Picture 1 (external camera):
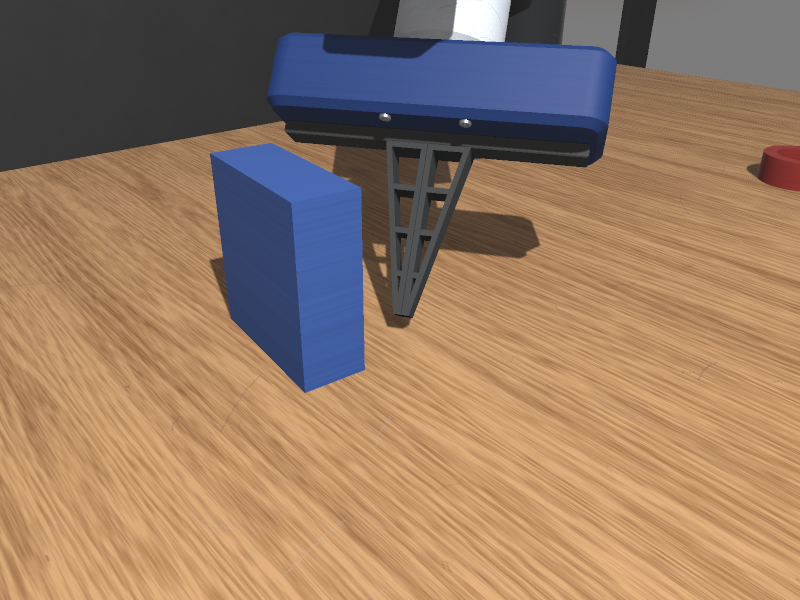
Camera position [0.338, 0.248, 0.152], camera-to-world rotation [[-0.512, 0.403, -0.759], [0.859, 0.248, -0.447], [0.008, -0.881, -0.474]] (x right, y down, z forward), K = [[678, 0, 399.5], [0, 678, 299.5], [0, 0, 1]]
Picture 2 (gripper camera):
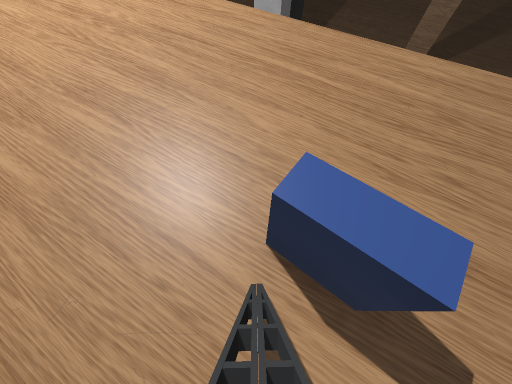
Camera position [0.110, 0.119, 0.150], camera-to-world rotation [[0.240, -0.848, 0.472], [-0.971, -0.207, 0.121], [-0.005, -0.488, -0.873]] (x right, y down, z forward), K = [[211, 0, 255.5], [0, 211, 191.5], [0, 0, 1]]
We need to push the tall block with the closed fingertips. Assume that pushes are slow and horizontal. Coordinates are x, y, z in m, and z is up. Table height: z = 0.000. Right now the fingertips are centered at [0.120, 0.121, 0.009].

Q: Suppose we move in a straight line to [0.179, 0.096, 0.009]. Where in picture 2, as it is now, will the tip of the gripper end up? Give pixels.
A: [309, 213]

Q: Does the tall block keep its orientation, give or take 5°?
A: No

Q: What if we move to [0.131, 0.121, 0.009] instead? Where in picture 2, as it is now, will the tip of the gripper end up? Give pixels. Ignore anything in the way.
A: [260, 271]

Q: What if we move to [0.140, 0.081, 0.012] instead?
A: [327, 273]

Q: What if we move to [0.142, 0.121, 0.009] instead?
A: [264, 255]

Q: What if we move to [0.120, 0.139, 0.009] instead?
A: [228, 282]
